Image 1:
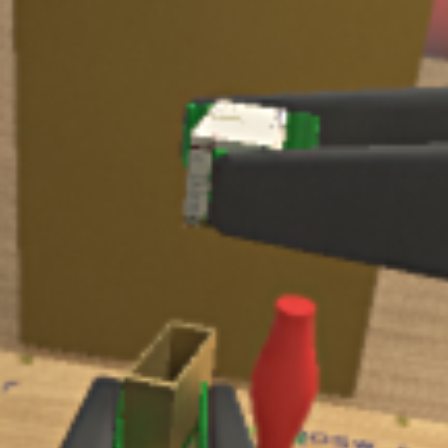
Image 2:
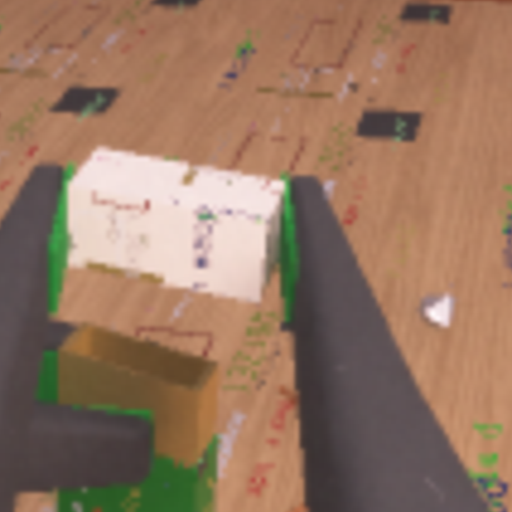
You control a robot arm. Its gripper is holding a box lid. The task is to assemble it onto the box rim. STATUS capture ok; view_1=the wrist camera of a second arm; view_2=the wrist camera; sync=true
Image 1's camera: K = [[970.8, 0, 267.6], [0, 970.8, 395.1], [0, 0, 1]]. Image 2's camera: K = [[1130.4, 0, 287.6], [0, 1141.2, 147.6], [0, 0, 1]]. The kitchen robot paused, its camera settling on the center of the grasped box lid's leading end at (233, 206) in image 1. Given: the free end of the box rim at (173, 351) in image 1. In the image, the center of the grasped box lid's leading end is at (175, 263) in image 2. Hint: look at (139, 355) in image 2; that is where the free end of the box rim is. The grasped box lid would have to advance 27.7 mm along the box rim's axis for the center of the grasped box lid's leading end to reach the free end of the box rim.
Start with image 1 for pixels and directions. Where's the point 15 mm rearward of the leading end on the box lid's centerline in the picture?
(242, 125)
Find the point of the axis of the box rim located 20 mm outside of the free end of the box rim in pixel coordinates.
(181, 253)
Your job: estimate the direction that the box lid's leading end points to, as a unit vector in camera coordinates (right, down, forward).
[-0.12, 0.89, 0.45]
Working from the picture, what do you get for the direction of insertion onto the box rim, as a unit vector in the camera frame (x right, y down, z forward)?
[-0.12, 0.89, 0.45]
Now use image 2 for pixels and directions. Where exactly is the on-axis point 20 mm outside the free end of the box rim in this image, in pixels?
(142, 267)
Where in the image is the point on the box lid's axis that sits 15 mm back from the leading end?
(178, 187)
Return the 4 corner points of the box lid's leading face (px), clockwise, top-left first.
(97, 225), (278, 260), (260, 305), (68, 266)
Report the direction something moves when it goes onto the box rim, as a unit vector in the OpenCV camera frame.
[-0.09, 0.88, 0.47]
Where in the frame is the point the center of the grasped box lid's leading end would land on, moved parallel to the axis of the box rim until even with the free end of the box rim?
(169, 391)
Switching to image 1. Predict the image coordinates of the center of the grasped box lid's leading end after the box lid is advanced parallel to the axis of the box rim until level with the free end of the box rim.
(219, 340)
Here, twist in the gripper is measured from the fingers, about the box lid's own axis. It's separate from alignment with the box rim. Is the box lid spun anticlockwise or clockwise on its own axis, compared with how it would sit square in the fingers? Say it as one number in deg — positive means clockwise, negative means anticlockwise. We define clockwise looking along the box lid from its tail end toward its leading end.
15.8
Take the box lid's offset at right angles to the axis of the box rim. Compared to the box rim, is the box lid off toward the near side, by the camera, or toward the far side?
Toward the far side, 7 mm.
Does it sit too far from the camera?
Yes.
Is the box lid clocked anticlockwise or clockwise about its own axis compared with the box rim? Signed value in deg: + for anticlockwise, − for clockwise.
7.1
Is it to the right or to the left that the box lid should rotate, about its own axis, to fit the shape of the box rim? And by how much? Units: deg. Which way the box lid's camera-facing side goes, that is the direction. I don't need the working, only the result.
Left, 7.1°
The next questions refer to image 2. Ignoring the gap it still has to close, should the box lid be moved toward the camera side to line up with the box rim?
No
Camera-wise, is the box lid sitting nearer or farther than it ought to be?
nearer
